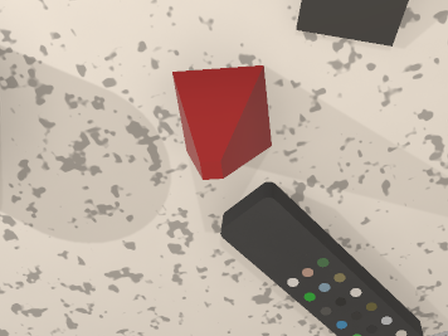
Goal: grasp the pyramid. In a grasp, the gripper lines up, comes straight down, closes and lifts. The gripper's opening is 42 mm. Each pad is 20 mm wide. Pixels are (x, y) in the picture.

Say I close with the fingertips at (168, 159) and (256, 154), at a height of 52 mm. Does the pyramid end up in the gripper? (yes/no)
yes
